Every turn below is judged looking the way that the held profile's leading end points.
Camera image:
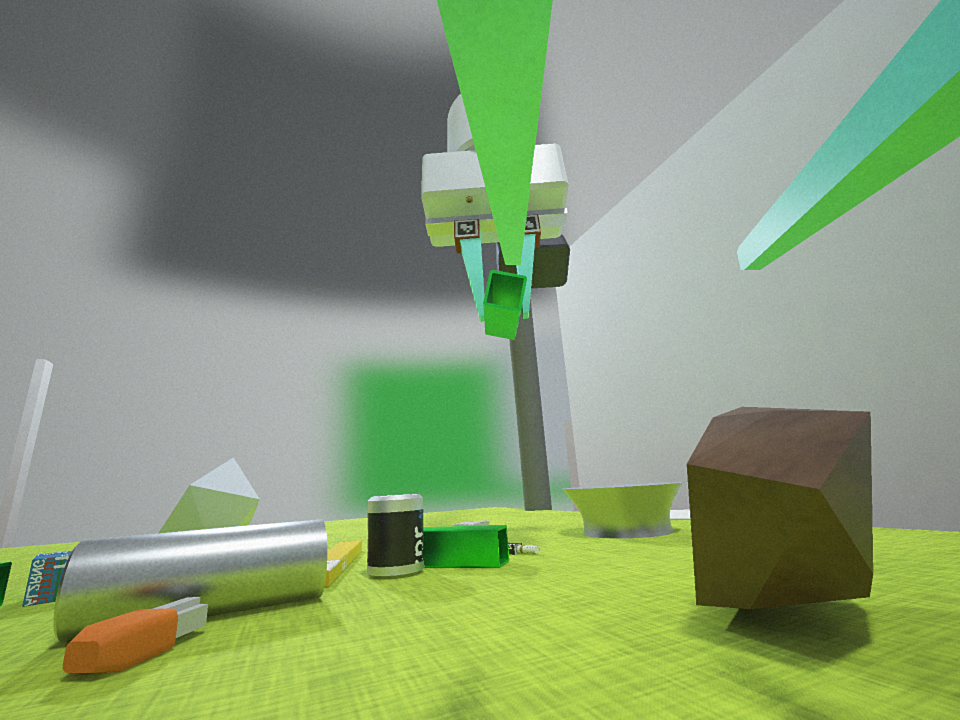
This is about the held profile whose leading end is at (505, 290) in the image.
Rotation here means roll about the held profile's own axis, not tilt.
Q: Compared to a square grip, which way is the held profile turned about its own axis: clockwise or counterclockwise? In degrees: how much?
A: 15° counterclockwise
